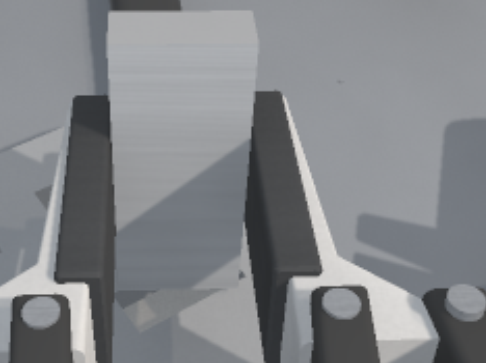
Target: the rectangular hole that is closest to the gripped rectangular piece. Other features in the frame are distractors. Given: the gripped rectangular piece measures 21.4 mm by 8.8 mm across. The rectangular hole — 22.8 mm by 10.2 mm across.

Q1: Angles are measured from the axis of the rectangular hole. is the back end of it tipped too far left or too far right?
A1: right

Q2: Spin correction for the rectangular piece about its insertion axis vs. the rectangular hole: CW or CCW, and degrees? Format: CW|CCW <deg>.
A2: CCW 30

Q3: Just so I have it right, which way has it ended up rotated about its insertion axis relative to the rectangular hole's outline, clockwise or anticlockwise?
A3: Clockwise

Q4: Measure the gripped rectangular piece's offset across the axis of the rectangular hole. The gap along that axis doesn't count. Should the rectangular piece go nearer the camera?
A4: Yes

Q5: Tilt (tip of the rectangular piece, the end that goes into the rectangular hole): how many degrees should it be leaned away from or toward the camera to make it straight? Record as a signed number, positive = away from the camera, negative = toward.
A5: 2°

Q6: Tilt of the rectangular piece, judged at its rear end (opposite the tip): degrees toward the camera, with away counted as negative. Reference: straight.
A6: -2°

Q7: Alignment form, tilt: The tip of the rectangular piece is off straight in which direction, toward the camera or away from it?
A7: The tip is off straight by 2° toward the camera.
